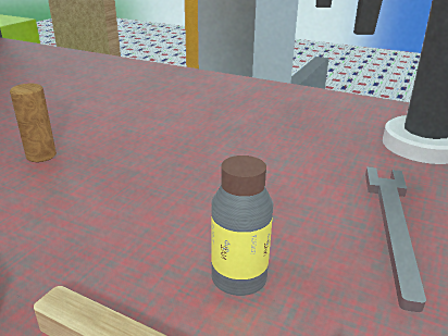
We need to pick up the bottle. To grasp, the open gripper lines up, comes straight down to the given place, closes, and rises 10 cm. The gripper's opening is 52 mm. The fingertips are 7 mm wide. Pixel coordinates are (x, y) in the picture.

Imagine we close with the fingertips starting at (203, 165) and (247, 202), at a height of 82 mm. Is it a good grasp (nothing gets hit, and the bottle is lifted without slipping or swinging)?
No.
